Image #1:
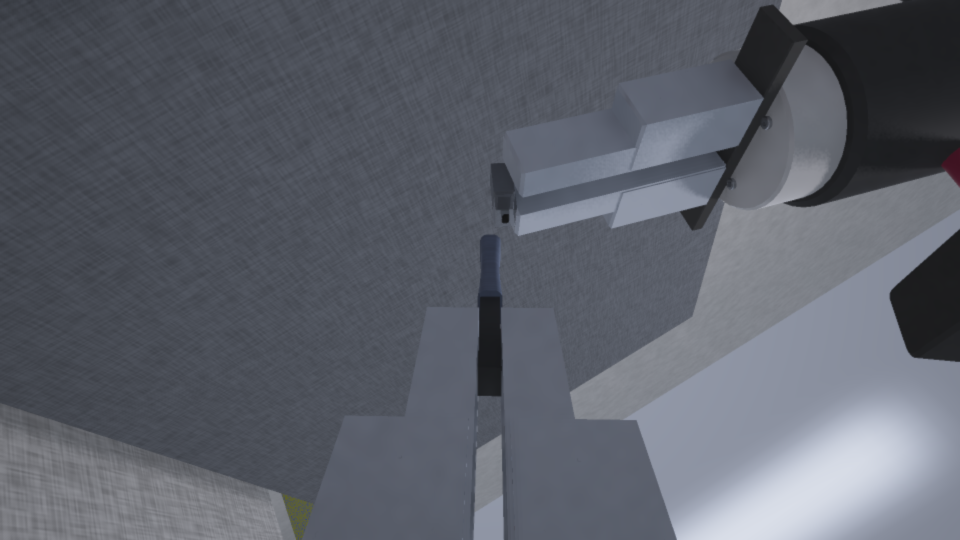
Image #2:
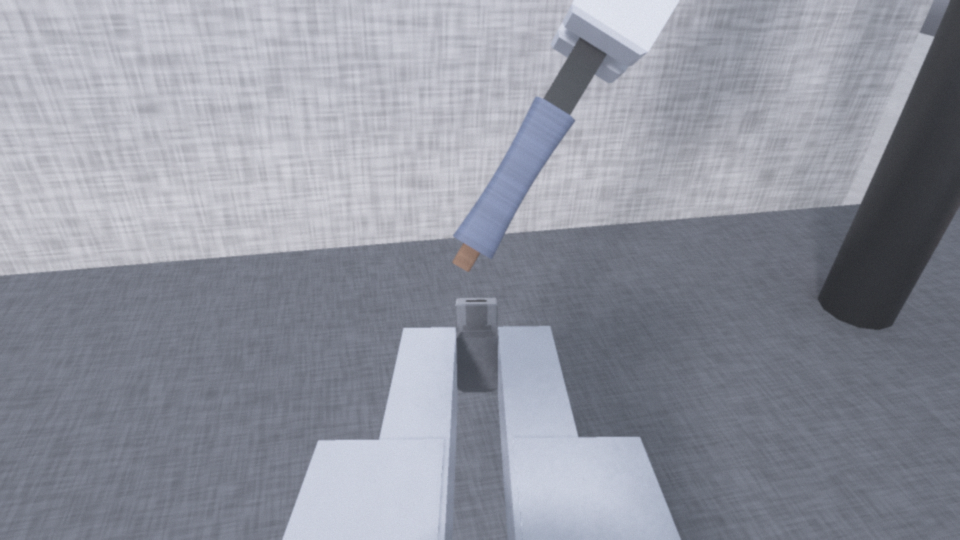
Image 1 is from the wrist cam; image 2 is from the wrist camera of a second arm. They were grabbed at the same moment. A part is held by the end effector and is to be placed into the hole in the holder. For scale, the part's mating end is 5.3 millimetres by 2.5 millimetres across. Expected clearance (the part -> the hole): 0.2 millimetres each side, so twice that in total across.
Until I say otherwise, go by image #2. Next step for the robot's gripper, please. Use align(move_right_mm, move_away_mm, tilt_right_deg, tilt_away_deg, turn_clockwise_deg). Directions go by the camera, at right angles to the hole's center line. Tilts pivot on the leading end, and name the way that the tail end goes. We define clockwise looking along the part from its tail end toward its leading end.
align(4.0, -6.1, -32, -5, 0)
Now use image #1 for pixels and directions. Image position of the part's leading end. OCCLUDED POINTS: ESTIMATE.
(490, 243)
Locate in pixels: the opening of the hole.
(505, 218)
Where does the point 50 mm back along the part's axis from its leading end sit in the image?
(489, 312)
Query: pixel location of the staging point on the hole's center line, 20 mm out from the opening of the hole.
(510, 264)
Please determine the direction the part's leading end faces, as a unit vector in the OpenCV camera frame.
[0.04, -0.43, 0.90]
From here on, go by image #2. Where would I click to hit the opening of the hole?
(476, 300)
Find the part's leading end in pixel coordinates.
(460, 267)
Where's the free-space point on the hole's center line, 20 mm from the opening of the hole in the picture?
(475, 223)
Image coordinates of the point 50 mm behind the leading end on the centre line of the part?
(558, 103)
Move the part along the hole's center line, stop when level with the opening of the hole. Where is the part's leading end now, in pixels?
(461, 296)
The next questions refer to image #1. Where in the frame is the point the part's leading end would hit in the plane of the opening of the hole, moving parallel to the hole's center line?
(488, 226)
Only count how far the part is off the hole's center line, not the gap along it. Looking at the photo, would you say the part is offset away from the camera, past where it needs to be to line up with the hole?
Yes
